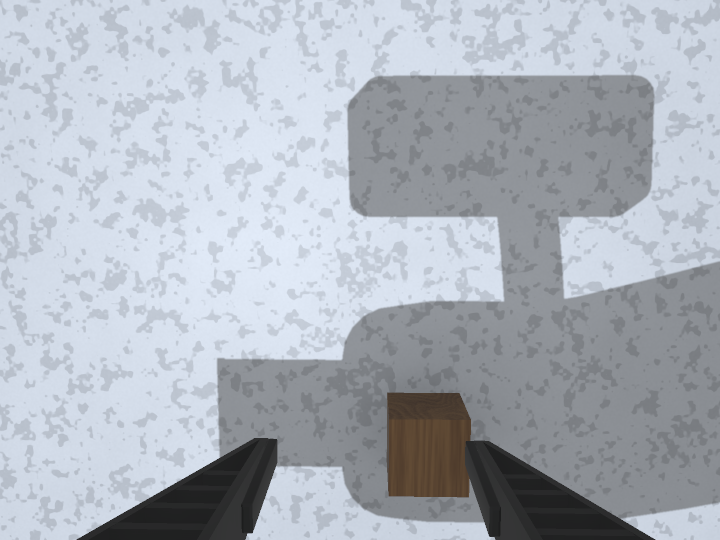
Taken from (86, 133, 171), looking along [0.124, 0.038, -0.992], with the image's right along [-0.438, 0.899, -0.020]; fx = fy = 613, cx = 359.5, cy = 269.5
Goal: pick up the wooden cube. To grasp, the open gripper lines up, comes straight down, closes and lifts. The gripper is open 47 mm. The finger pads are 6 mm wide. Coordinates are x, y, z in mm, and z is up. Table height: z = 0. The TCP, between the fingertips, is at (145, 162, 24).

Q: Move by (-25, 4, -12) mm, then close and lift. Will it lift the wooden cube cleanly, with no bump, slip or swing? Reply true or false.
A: false
